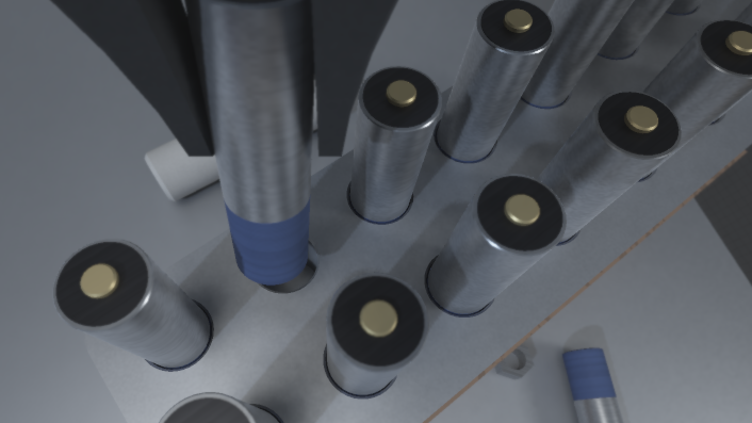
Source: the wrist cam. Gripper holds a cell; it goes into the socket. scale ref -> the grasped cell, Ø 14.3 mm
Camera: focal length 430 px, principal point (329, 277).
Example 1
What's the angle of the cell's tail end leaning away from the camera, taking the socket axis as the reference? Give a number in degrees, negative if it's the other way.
11
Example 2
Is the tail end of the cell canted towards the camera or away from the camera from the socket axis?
Away
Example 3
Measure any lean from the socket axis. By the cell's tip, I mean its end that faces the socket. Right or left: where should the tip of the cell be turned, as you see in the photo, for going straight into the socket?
right
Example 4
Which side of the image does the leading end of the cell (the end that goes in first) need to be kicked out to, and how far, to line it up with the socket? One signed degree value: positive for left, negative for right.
-7°
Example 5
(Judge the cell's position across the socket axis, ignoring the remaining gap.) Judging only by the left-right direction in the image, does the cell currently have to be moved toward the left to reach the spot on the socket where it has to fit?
No
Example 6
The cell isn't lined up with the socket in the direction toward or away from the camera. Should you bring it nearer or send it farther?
Farther
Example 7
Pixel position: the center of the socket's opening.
(284, 259)
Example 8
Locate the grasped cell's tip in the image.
(272, 255)
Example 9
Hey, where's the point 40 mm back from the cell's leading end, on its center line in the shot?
(257, 63)
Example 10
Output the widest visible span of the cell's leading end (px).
72 px
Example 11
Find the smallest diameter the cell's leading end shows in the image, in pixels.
57 px
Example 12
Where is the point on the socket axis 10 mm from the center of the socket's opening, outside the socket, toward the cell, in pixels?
(279, 240)
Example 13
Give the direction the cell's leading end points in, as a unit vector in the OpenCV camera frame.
[-0.06, 0.55, 0.83]
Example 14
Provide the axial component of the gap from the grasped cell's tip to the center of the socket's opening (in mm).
10.0 mm
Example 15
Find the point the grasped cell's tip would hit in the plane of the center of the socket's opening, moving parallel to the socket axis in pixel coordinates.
(277, 273)
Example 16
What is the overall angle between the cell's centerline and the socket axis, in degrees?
13°
